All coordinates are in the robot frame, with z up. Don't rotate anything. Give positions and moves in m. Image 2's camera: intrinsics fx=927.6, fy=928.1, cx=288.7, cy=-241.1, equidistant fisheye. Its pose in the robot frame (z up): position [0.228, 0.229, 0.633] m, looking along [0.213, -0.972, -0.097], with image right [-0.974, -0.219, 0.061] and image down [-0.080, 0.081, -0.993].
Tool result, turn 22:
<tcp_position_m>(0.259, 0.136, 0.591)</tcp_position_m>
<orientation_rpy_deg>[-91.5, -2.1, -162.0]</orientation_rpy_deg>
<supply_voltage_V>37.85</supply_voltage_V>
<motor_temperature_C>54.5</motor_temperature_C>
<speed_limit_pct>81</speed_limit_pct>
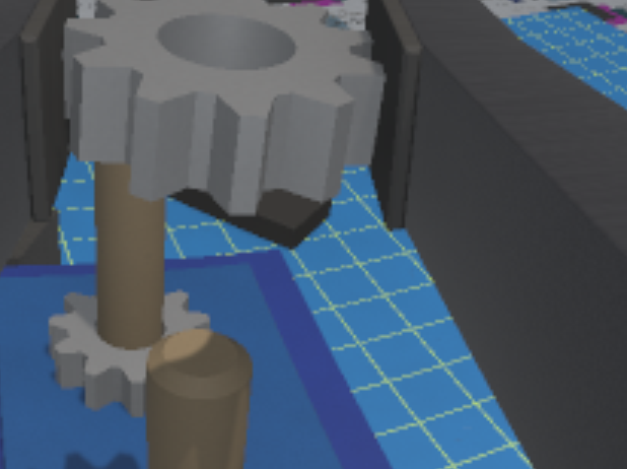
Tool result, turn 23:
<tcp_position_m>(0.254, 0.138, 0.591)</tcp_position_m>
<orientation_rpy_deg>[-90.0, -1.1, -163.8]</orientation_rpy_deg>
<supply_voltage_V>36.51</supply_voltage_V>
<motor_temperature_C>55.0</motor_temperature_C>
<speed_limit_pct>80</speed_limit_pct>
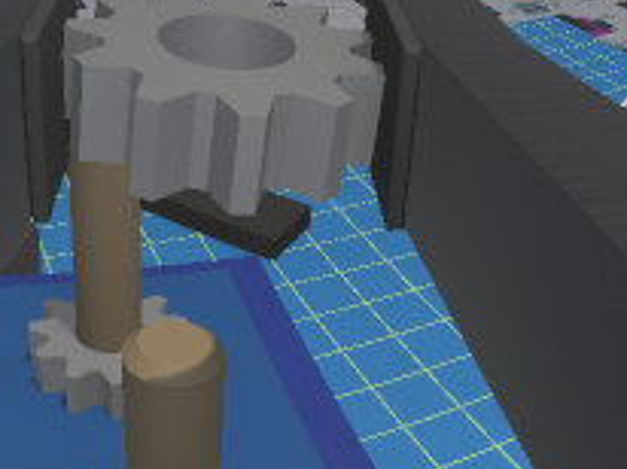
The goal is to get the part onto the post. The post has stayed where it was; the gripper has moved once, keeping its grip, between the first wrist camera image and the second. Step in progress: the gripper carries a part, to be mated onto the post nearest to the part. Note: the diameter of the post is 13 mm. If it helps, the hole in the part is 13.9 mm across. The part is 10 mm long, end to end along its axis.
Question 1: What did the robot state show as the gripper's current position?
(0.254, 0.138, 0.591)

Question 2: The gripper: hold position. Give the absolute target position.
(0.254, 0.138, 0.591)

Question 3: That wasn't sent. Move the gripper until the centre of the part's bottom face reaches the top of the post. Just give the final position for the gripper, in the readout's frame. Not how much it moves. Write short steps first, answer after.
Now at (0.254, 0.138, 0.591)
Move by (0.006, -0.004, -0.035)
x: 0.254 + 0.006 = 0.260
y: 0.138 - 0.004 = 0.134
z: 0.591 - 0.035 = 0.556
So: (0.260, 0.134, 0.556)

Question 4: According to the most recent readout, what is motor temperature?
55.0 C
